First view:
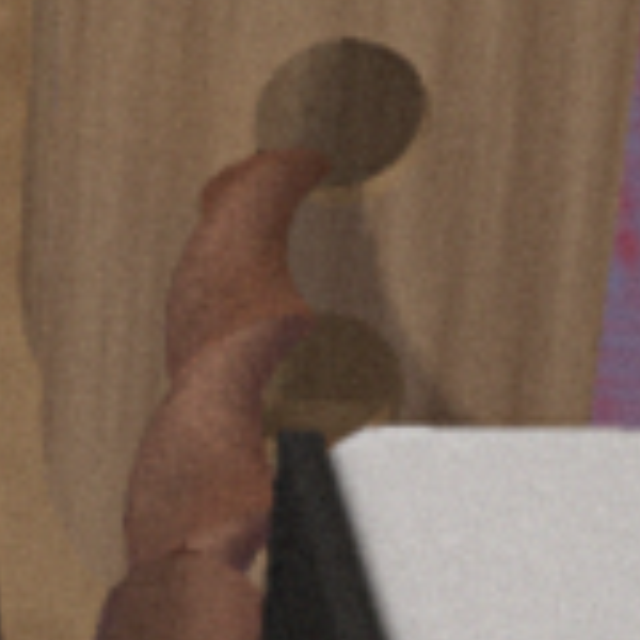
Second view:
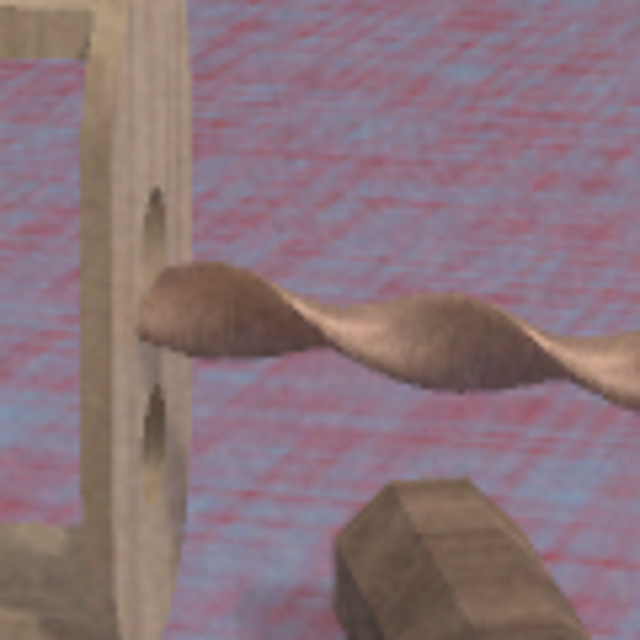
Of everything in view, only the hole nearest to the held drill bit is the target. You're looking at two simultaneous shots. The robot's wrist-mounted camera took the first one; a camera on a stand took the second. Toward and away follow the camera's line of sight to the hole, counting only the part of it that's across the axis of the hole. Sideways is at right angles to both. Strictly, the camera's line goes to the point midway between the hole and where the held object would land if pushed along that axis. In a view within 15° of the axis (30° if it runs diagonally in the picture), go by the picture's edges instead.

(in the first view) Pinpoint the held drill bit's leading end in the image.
(264, 182)
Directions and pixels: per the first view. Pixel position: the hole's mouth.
(342, 122)
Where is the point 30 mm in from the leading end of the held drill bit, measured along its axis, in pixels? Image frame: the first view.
(202, 548)
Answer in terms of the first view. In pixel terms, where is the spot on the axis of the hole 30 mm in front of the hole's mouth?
(477, 456)
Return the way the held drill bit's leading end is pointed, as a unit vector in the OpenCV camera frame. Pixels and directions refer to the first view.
[0.18, -0.44, 0.88]
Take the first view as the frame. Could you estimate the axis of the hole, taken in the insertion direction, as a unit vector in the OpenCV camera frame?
[-0.01, -0.42, 0.91]
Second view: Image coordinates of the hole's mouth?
(153, 248)
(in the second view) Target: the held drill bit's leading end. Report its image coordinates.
(154, 302)
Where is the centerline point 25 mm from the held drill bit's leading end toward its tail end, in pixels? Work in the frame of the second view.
(558, 357)
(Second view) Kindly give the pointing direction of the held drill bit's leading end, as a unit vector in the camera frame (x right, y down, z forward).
[-0.97, -0.10, 0.24]
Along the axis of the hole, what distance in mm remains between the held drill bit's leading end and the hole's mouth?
1 mm
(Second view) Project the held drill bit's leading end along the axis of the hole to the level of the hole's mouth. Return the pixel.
(143, 302)
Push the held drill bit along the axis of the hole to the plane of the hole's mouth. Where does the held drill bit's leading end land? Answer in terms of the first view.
(261, 176)
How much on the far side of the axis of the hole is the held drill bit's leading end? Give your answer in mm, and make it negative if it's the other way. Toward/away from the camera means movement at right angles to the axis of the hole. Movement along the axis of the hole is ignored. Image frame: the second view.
-2
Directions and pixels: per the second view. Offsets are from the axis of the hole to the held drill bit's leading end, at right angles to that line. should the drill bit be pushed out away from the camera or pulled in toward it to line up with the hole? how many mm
pushed out away from the camera, 2 mm
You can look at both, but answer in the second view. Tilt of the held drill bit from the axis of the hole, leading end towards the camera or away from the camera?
Away
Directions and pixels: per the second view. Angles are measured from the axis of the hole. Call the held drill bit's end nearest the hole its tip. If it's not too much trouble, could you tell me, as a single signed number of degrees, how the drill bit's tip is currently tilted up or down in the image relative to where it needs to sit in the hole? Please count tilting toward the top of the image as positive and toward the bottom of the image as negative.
+5°
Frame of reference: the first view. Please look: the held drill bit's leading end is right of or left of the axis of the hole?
Left
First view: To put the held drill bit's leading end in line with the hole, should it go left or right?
Right
